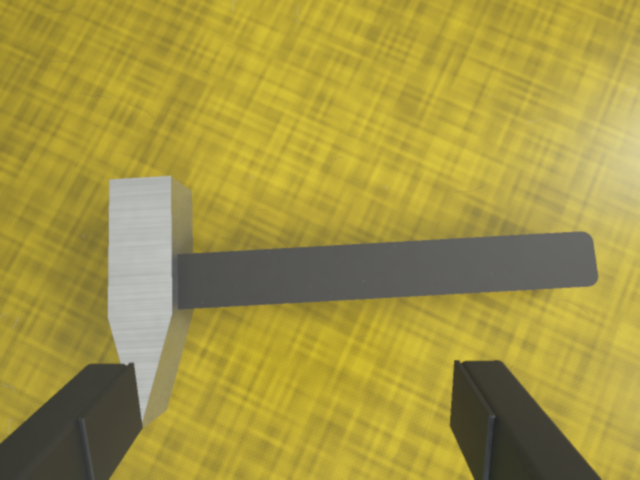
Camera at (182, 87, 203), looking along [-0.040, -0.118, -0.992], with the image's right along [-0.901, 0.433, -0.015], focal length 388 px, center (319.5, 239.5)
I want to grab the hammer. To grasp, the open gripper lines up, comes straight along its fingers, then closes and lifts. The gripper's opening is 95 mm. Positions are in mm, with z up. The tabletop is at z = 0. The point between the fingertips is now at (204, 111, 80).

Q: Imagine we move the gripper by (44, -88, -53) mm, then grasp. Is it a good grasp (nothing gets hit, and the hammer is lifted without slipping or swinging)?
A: Yes
